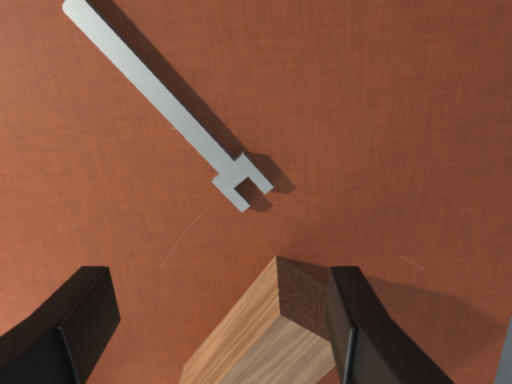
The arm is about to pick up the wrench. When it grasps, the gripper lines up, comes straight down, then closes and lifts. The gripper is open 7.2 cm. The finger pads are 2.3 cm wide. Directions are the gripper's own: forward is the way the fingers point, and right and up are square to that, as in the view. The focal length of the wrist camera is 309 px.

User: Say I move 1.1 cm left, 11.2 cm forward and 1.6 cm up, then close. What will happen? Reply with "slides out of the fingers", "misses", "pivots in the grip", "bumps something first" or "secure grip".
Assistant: secure grip
